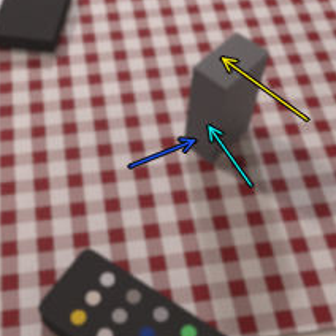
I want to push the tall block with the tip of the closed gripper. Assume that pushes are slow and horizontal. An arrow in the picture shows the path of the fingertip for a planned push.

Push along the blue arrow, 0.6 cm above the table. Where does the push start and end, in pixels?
From (130, 166) to (194, 140)

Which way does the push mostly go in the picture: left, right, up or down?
right

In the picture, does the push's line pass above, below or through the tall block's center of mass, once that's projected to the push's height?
Through it

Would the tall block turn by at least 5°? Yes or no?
No
